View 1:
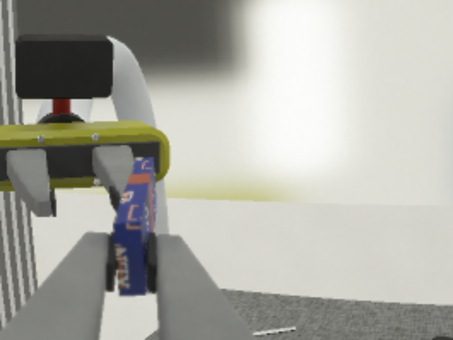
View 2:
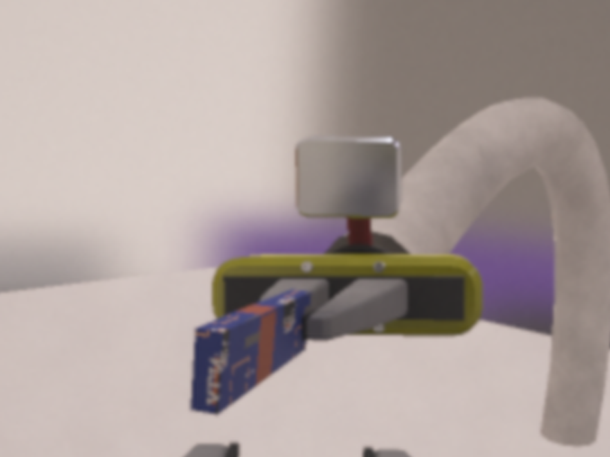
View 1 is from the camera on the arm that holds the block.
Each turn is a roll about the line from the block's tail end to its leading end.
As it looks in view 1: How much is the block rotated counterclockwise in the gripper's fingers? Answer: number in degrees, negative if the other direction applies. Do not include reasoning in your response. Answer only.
6
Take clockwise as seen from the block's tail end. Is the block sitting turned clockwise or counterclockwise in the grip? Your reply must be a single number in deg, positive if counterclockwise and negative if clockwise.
6
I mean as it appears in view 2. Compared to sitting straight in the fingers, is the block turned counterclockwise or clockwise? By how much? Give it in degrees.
Clockwise, 6°
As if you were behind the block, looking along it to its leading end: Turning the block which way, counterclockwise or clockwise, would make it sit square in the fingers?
Clockwise
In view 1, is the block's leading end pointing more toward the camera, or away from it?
Away
